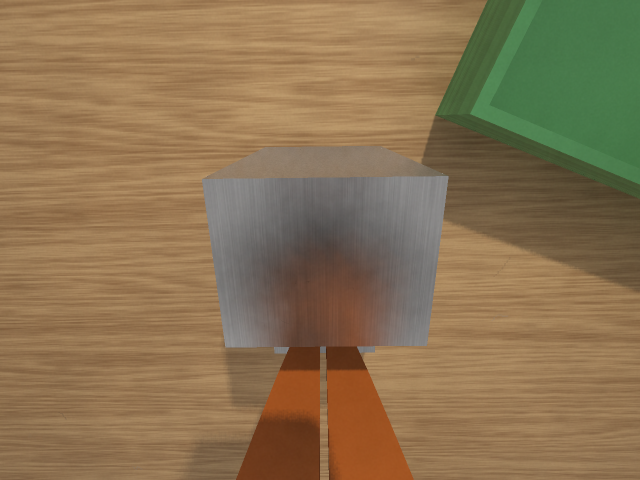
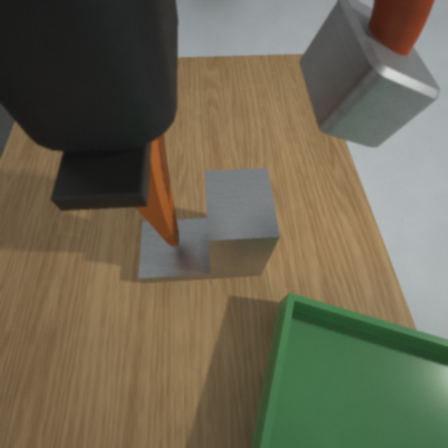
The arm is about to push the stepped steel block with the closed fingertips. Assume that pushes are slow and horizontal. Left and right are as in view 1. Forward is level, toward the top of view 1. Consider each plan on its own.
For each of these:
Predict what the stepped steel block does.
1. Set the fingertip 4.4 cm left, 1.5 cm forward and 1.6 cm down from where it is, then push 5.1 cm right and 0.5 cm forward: It slides, and turns counterclockwise by about 35° (seen from above).
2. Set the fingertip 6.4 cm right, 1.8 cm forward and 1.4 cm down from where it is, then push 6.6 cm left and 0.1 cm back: It slides, and turns clockwise by about 35° (seen from above).
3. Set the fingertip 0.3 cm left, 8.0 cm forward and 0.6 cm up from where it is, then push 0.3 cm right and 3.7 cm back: It slides along with almost no turn.
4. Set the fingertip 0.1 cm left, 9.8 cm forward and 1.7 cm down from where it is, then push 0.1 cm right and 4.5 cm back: It slides along with almost no turn.
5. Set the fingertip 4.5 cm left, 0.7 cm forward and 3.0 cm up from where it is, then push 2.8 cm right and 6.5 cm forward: It slides, and turns clockwise by about 15° (seen from above).
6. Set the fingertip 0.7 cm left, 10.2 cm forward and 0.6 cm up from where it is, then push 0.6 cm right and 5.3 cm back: It slides along with almost no turn.
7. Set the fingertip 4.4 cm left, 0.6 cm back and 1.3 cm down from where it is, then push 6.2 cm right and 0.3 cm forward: It slides, and turns counterclockwise by about 45° (seen from above).
